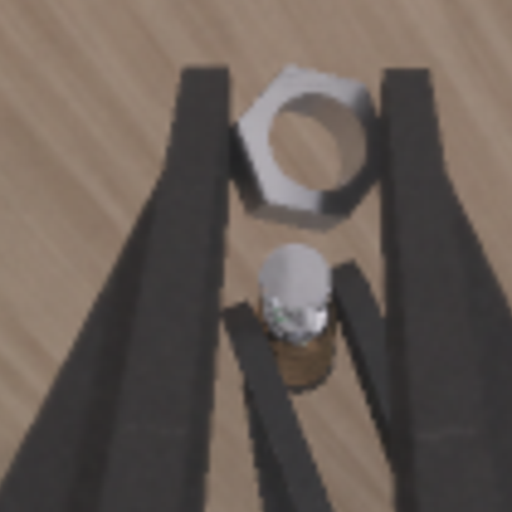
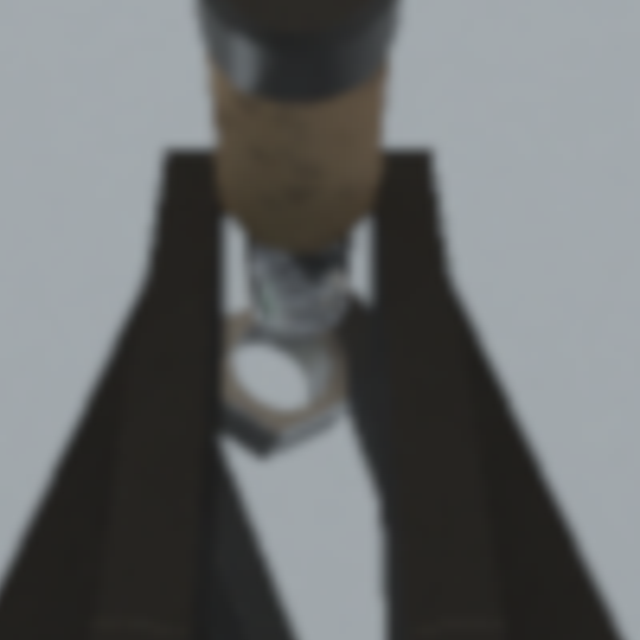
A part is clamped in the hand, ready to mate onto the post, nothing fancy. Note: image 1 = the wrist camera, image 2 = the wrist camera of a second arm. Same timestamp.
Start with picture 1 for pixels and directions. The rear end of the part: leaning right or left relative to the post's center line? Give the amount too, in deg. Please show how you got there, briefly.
Leading end at (294, 159)
10 mm back along its center line: (342, 121)
If it were straight, that would be at (293, 116)
The difference has a component of 49.8 px right
At about 15.85 px/mm, that's 49.8 / 15.85 = 3.1 mm
Its rear end leans asin(3.1 / 10) = 18° that way, so its leading end points left
Answer: Right, 18°

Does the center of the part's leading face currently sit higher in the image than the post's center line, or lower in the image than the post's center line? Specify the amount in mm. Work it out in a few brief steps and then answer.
Leading end at (294, 159), post at (294, 275)
Gap along the axis ≈ 25.9 mm
Pushed straight on, it lands at (295, 244)
Its miss has a component of 31.2 px up in the image
Scale that way ≈ 11.52 px/mm
Offset = 31.2 / 11.52 = 2.7 mm
Answer: Higher, 2.7 mm

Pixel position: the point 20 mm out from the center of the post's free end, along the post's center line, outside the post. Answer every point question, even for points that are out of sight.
(292, 218)

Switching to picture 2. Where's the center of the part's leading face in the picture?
(281, 363)

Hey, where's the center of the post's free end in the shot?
(298, 289)

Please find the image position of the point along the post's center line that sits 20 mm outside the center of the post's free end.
(298, 376)

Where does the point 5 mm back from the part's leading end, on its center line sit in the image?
(262, 389)

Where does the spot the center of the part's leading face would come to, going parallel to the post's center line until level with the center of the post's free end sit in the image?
(278, 248)

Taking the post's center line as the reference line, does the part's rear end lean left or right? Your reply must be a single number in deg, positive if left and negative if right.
17

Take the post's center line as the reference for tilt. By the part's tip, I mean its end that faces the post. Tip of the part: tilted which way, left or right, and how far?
17° to the right
